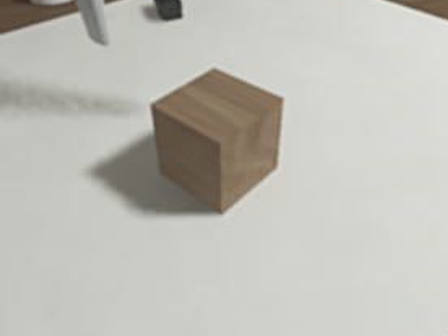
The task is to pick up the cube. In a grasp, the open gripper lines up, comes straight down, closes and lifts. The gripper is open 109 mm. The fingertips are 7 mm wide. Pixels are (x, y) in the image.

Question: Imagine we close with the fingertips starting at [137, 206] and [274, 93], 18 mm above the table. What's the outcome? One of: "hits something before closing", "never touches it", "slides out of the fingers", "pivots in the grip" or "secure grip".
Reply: secure grip
